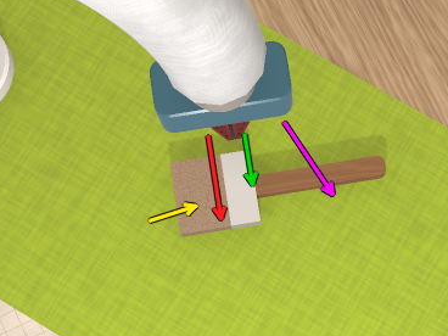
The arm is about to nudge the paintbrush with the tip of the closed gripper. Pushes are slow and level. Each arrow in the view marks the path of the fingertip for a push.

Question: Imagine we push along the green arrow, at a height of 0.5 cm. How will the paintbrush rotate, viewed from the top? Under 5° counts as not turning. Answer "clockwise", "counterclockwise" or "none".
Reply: none
